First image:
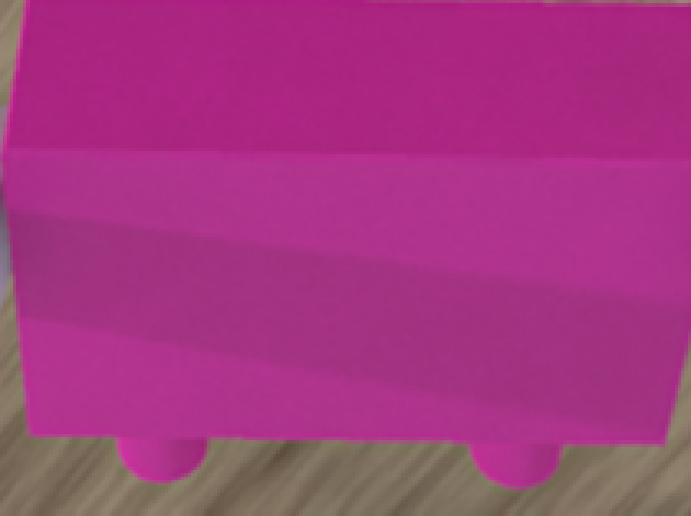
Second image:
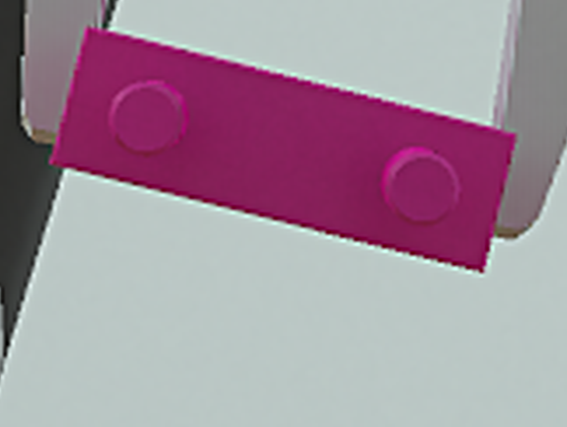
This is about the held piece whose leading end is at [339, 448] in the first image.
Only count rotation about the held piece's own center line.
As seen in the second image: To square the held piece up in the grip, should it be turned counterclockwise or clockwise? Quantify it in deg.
2° counterclockwise

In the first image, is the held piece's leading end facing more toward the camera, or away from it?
Away
